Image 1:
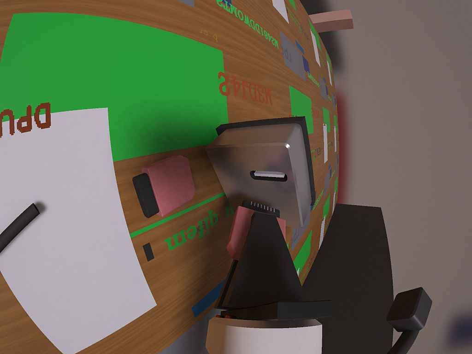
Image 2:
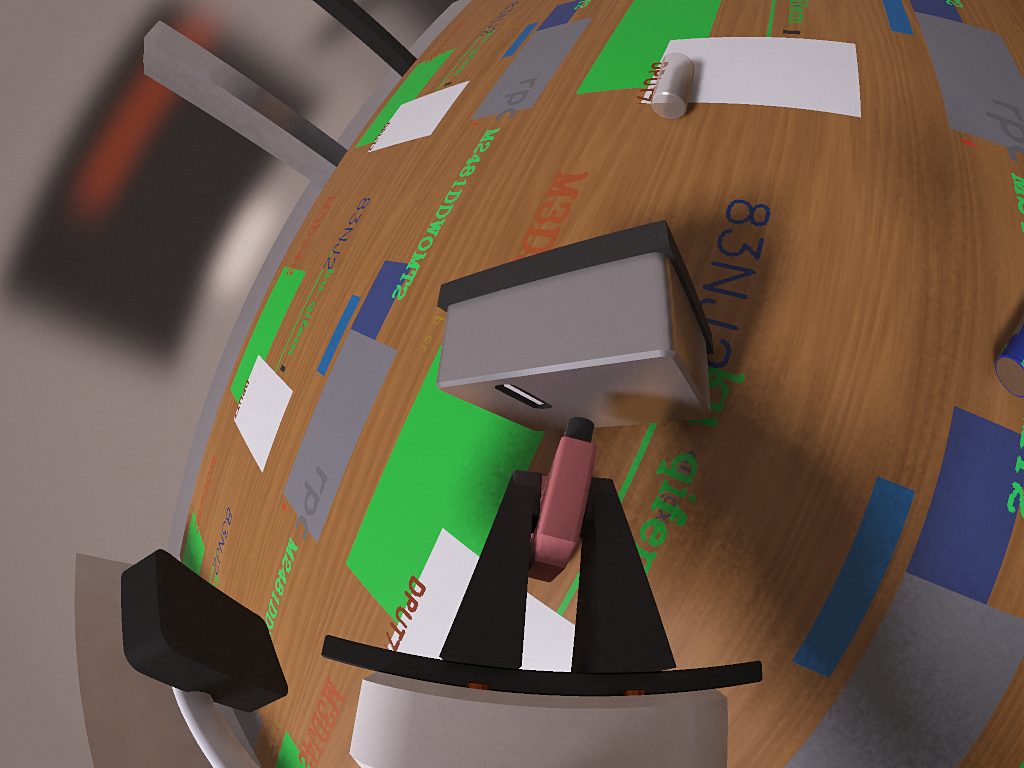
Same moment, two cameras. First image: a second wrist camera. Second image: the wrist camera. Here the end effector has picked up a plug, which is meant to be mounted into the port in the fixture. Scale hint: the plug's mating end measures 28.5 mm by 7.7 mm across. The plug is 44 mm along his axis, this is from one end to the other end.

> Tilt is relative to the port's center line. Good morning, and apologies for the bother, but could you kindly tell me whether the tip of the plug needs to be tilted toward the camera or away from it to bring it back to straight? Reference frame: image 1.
Toward
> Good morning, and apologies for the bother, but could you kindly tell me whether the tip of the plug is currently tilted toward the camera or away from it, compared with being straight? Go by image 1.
Away
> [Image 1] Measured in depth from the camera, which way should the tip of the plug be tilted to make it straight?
Toward the camera
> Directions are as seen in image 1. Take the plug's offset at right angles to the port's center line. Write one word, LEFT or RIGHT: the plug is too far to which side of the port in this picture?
RIGHT
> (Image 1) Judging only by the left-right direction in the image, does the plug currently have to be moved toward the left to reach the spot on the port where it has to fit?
Yes
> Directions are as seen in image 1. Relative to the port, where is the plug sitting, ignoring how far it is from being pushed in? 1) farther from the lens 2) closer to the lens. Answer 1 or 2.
1
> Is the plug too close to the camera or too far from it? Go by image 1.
Too far
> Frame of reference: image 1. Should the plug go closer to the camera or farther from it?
Closer
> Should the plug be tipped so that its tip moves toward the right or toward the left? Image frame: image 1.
Its tip should move toward the right.
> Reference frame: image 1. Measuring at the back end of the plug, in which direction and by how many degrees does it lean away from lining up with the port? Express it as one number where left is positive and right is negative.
-17°
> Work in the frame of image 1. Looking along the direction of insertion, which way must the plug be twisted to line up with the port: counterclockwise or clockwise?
counterclockwise
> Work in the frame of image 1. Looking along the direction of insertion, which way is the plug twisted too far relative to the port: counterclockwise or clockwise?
clockwise
